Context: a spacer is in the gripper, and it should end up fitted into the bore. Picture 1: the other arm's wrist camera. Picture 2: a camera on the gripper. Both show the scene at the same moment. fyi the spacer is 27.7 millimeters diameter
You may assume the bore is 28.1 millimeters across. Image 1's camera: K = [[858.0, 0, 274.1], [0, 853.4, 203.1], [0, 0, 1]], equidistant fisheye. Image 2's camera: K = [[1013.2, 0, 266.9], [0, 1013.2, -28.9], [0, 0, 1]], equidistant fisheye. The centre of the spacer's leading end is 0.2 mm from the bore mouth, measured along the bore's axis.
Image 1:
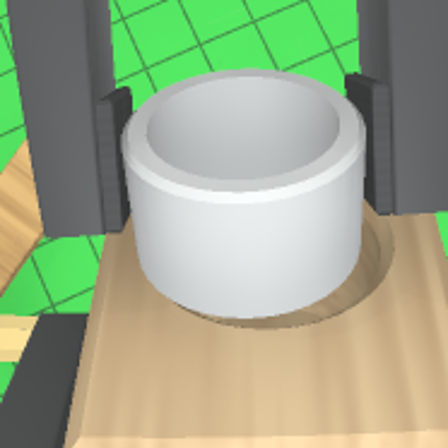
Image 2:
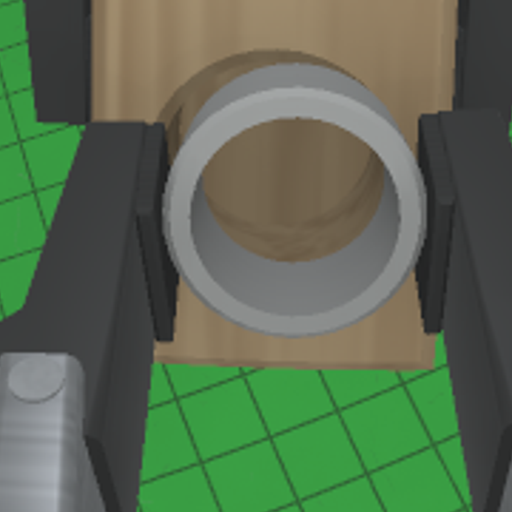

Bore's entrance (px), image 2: [273, 178]
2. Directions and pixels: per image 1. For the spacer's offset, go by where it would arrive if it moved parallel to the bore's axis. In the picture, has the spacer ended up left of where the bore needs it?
Yes
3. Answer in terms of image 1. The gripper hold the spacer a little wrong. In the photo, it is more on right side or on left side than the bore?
Left side
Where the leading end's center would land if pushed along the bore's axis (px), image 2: [293, 176]
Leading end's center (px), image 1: [248, 239]
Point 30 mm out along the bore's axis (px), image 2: [267, 263]
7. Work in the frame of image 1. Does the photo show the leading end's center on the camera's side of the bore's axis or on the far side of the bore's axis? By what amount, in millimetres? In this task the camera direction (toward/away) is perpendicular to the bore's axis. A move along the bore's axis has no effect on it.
0 mm
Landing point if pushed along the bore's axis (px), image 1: [249, 241]
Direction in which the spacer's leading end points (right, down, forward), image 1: [0.02, 0.79, 0.61]
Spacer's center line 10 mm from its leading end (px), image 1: [245, 174]
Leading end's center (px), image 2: [293, 177]
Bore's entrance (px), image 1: [268, 239]
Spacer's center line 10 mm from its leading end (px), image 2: [294, 200]
